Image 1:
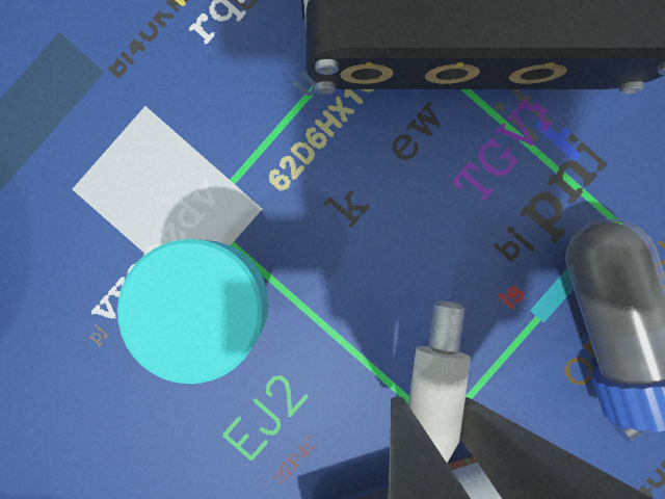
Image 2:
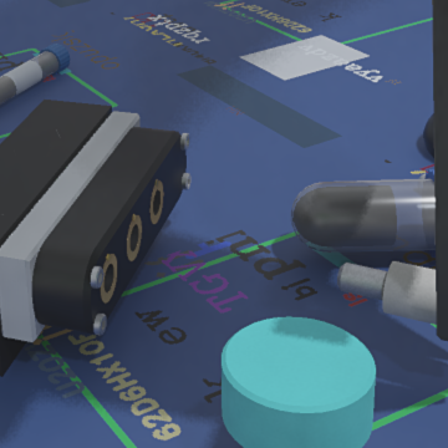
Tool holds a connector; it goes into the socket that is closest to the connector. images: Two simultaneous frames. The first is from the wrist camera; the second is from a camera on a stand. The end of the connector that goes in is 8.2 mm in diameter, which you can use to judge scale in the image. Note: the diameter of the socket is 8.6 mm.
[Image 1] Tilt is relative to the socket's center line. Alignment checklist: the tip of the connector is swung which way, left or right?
right
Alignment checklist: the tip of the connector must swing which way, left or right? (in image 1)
left
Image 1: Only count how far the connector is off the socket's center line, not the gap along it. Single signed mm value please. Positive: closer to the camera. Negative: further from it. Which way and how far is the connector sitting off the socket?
-3
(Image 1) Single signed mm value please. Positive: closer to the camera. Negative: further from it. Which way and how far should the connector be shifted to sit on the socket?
3
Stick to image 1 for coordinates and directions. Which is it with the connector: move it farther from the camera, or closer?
Move it closer to the camera, 3 mm.
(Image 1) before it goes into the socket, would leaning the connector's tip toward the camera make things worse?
no
